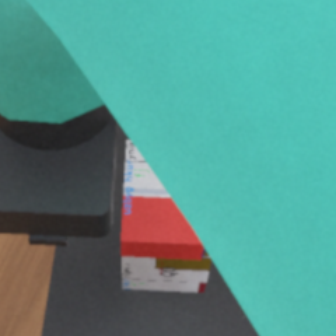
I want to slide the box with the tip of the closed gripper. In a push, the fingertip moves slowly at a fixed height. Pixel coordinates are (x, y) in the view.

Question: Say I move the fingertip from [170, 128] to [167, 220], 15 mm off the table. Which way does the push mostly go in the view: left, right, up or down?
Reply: down

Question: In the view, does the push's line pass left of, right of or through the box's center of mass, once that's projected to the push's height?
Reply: Through it

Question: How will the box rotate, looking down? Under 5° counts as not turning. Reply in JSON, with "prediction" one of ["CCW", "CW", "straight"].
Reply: {"prediction": "straight"}
